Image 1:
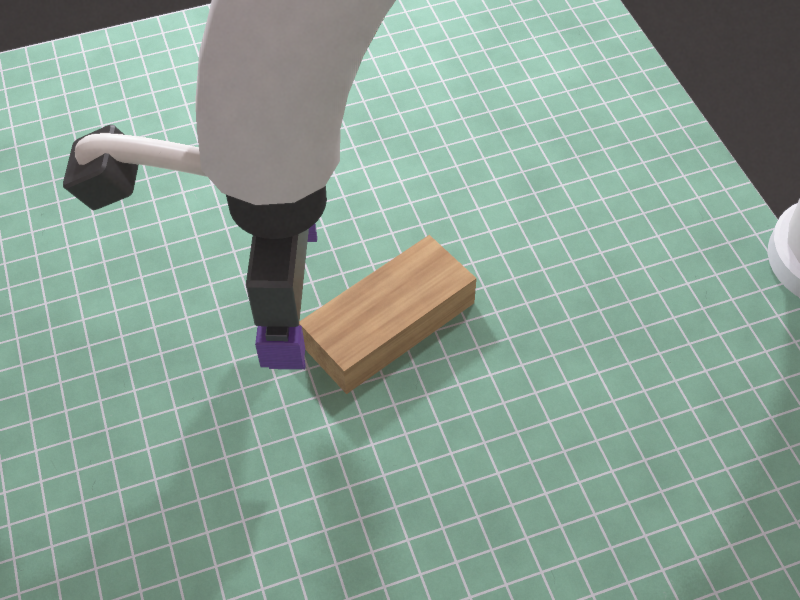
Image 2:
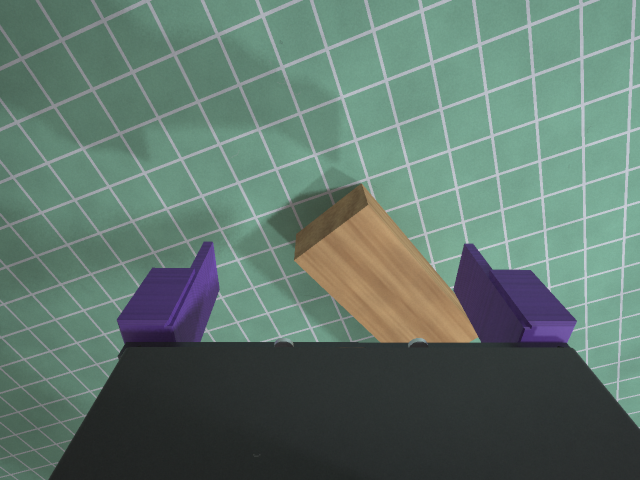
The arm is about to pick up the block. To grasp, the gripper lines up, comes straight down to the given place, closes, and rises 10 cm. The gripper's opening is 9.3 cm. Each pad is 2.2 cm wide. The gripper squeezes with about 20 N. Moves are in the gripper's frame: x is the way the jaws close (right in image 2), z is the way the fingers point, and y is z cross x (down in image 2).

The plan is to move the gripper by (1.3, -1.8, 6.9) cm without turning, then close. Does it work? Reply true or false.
false

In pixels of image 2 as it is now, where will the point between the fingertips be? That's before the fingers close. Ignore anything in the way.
(357, 165)

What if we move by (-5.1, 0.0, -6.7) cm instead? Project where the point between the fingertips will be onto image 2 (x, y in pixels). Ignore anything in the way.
(129, 430)

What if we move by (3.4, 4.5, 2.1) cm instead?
(400, 319)

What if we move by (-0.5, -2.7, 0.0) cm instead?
(325, 202)

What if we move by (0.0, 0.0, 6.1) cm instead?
(331, 202)
